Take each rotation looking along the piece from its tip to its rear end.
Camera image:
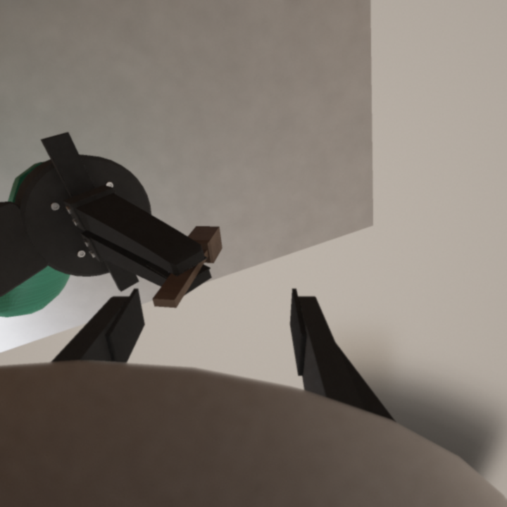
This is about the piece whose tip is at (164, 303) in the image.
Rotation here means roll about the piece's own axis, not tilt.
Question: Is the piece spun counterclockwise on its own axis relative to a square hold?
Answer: no

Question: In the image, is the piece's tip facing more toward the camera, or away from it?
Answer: toward
